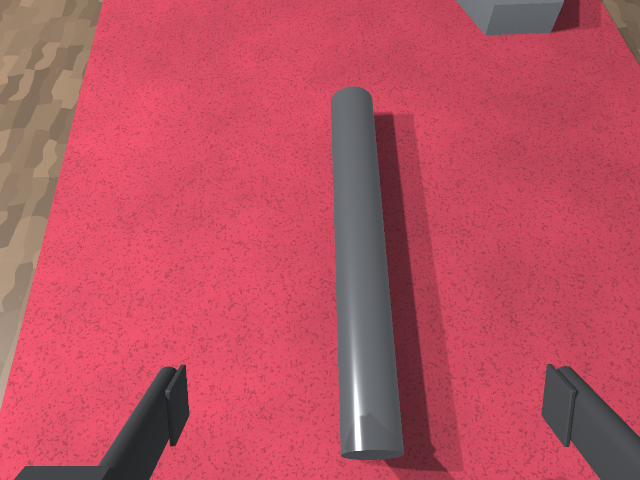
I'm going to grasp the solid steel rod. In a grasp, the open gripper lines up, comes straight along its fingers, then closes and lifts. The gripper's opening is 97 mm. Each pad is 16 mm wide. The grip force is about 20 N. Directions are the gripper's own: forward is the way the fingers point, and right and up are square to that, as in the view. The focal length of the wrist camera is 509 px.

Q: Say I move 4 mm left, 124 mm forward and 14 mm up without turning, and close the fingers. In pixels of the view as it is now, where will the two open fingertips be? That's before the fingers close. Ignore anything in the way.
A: [241, 236] and [434, 235]

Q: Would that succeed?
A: Yes.

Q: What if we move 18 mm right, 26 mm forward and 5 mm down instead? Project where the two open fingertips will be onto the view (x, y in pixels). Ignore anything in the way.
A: [265, 362] and [565, 361]

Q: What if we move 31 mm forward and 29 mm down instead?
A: [217, 418] and [497, 418]

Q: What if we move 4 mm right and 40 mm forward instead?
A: [229, 330] and [508, 330]

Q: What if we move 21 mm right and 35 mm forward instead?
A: [277, 336] and [564, 336]

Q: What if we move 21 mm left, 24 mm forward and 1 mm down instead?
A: [141, 352] and [444, 351]

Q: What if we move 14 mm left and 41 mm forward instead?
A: [179, 329] and [454, 328]
